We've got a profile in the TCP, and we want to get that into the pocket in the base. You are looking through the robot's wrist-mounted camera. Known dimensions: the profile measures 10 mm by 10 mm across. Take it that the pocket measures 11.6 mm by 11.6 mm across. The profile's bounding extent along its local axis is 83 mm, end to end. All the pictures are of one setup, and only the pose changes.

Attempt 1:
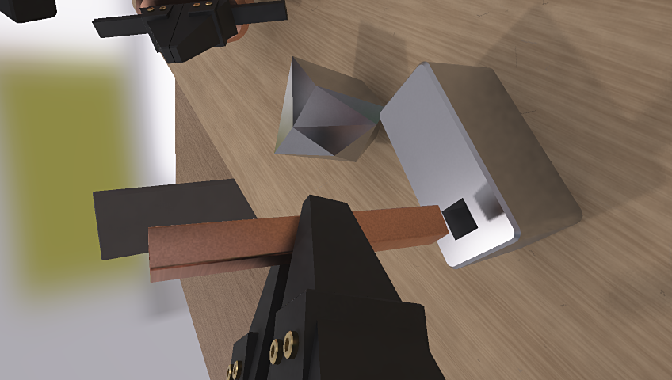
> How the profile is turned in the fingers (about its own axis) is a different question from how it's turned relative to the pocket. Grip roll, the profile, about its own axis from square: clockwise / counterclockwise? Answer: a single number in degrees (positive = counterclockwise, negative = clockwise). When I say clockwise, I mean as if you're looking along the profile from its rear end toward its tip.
-0.1
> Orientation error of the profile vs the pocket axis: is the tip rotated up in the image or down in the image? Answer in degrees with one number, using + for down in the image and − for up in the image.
4.8
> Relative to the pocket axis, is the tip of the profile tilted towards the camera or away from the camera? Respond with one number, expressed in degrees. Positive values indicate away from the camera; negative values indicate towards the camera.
-3.8
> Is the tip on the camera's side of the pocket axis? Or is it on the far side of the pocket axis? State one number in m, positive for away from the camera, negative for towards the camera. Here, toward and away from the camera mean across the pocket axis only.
-0.004
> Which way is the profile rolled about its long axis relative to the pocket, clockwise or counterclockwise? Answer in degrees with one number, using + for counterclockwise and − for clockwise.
0.0
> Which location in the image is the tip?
[434, 224]
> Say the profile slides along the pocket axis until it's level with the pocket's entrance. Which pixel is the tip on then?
[467, 217]
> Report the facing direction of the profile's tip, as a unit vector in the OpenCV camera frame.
[0.89, -0.04, 0.46]

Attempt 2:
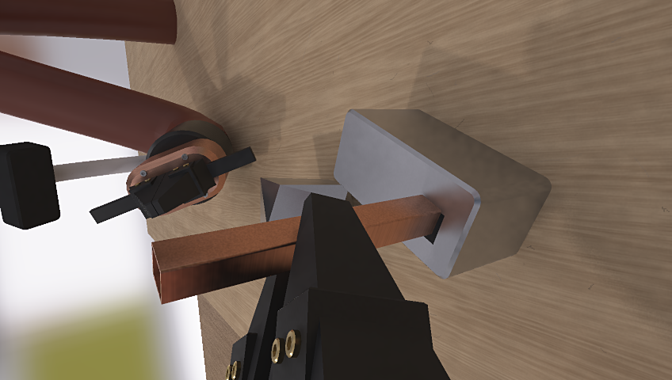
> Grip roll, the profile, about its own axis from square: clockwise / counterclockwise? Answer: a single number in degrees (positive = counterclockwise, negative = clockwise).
28.7
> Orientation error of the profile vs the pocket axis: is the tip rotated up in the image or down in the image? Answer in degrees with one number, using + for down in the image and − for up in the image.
-0.5
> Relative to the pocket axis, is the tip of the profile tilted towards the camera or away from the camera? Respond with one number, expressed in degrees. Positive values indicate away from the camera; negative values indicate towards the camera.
0.6
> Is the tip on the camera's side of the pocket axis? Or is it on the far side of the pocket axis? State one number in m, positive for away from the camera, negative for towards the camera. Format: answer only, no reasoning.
-0.001
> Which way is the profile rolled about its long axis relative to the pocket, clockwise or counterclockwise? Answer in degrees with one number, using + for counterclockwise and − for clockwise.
-2.5
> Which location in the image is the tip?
[426, 214]
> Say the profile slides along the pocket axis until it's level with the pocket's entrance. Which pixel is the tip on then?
[427, 214]
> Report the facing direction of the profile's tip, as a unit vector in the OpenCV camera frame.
[0.83, -0.12, 0.54]

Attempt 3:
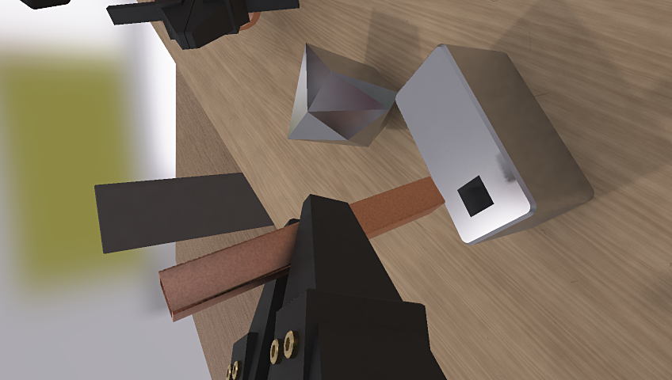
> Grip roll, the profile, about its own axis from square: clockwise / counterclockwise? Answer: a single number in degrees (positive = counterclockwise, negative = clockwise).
0.3
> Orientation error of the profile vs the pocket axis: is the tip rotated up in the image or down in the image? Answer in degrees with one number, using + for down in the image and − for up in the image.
-8.9
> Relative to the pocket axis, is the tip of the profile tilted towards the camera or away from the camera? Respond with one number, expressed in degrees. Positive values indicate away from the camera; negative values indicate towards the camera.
-2.1
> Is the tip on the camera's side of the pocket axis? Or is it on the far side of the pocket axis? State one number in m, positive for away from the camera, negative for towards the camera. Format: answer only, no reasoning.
-0.001
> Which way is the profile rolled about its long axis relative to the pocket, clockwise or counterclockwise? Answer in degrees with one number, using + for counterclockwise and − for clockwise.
0.6
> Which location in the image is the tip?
[429, 195]
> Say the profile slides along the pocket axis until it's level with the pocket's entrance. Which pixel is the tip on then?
[476, 187]
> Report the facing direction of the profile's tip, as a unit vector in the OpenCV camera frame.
[0.82, -0.26, 0.50]

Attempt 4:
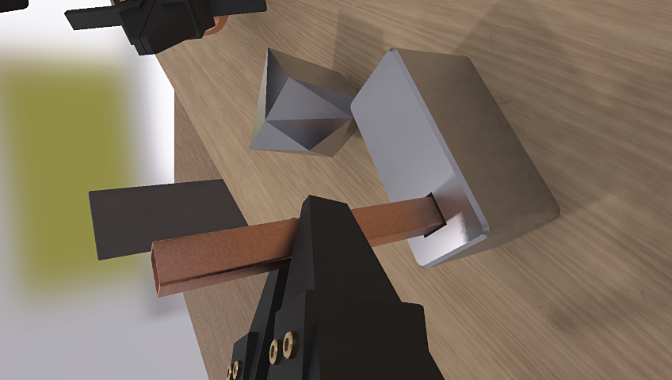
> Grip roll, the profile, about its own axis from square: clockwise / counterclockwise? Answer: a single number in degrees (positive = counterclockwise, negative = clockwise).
0.0
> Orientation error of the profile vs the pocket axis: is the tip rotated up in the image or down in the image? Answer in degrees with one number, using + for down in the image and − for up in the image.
0.0
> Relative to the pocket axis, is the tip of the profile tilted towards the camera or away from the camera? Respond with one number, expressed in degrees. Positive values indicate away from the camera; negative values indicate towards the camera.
0.0
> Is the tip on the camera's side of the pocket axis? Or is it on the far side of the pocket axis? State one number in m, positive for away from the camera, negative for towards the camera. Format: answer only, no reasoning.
0.000
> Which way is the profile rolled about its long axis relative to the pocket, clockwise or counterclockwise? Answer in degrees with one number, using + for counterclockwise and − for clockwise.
0.0
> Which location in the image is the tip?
[427, 215]
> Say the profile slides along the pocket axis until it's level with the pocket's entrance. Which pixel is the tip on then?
[428, 215]
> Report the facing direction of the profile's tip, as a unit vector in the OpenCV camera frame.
[0.84, -0.11, 0.53]
